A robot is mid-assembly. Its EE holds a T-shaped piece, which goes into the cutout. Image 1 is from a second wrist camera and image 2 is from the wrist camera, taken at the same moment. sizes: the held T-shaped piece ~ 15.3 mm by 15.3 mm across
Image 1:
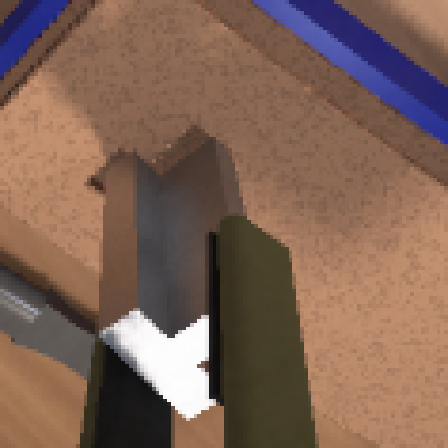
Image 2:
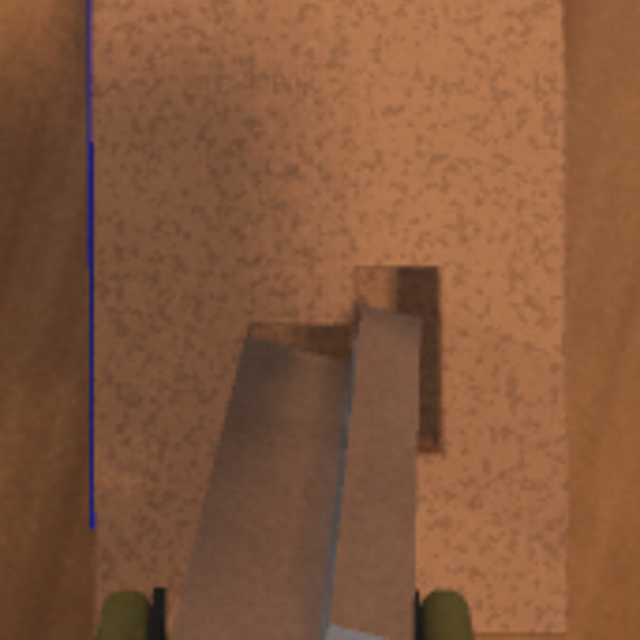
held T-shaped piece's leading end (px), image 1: (181, 178)
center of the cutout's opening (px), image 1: (171, 178)
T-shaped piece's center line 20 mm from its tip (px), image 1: (188, 240)
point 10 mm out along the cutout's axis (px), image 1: (169, 211)
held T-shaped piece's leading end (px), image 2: (322, 380)
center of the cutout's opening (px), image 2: (346, 363)
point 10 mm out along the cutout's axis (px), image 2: (349, 420)
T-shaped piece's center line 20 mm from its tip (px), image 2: (304, 506)
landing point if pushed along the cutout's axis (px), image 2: (321, 363)
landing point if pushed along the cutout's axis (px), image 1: (181, 168)

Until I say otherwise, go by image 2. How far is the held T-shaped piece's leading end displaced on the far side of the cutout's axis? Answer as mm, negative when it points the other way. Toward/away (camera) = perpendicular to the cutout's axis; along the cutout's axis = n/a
-0.1

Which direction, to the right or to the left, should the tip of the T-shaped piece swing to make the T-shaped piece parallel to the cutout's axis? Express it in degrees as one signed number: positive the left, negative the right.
4.8

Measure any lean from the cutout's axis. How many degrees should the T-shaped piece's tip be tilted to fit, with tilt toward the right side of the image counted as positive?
-4.8°

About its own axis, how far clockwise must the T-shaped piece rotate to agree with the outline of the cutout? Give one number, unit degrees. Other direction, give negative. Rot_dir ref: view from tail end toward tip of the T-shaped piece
-11.4

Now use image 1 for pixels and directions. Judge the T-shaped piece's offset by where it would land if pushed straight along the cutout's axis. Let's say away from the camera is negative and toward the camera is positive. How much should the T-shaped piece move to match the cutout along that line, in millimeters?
-1.8 mm

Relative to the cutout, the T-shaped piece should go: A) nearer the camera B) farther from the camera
B

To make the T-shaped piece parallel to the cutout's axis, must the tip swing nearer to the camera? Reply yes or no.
yes

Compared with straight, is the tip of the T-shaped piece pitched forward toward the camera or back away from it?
The tip is pitched back away from the camera.
